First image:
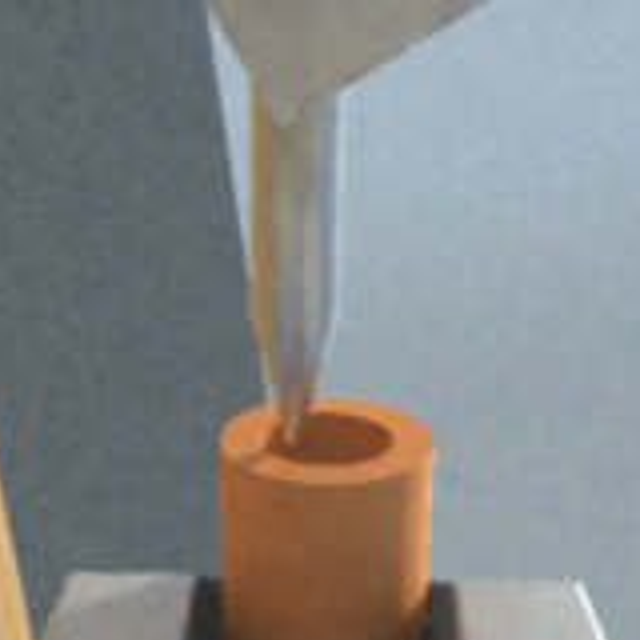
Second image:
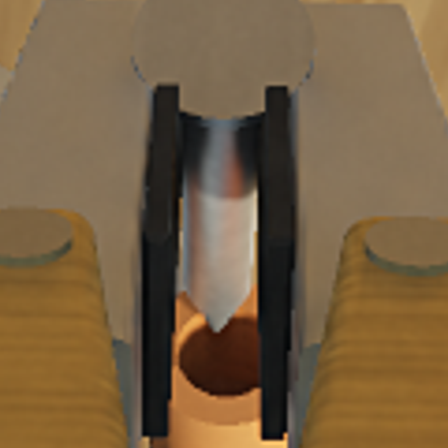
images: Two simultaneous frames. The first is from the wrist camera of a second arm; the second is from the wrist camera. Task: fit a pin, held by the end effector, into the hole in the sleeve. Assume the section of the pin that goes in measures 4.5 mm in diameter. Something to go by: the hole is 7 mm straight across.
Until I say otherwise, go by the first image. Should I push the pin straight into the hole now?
Not yet. Shift the pin 2 mm to the right. Then push it straight in.
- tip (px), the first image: (293, 441)
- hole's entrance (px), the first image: (327, 439)
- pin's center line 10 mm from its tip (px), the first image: (295, 249)
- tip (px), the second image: (216, 327)
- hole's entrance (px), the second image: (226, 351)
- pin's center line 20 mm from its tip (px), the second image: (220, 179)
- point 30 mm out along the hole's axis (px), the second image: (234, 117)
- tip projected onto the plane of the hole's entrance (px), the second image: (216, 328)
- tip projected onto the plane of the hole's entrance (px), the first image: (293, 444)

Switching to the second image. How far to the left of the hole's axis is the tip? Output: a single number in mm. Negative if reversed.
1
